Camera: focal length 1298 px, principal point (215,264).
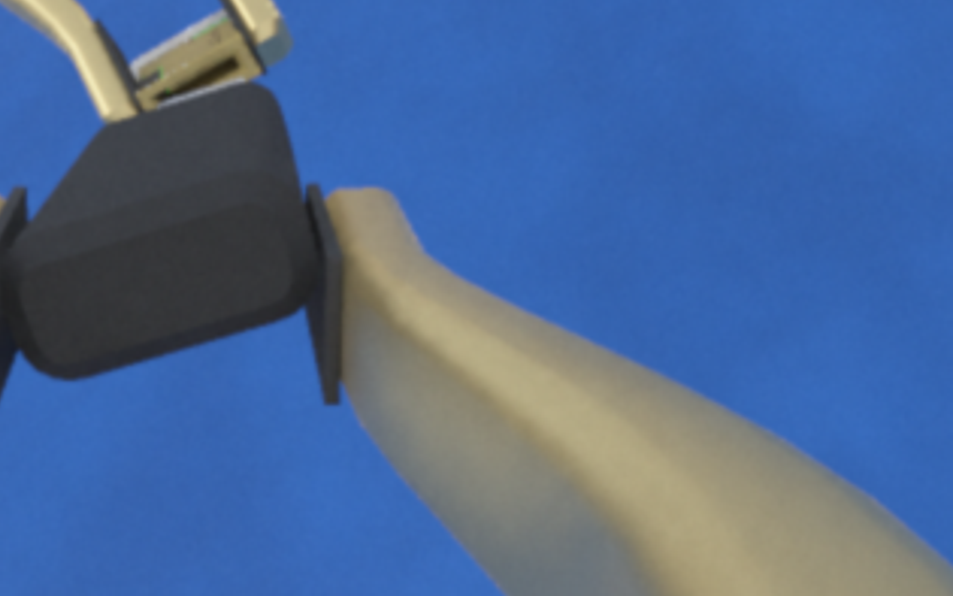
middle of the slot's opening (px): (199,84)
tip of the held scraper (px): (203,92)
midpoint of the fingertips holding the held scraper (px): (167,248)
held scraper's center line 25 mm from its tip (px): (198,112)
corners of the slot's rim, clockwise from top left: (156,100), (234,55), (241,68), (164,113)
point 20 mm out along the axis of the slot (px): (204,101)
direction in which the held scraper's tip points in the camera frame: [0.02, -0.25, 0.97]
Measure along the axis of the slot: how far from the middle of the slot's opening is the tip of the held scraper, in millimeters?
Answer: Unclear when looking along the axis: probably 0 to 17 mm. A side view would settle it.
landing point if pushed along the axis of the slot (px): (201,84)
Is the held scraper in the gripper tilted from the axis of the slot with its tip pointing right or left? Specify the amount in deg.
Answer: 4° right
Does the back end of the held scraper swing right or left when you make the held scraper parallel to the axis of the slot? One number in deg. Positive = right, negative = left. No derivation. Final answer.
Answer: 4
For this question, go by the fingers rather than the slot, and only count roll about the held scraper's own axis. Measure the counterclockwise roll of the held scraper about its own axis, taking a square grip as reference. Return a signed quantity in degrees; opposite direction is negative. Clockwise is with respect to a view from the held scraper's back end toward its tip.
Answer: 17
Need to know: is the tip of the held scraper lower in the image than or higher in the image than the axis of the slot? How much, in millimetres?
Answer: 0.0 mm
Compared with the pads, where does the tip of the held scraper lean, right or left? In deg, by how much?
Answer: 1° right
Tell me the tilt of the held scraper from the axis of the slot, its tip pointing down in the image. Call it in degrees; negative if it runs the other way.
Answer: 1
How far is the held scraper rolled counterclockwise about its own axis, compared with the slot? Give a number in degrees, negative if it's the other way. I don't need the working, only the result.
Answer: -12
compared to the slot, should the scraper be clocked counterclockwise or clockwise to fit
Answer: counterclockwise
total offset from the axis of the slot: 0.4 mm
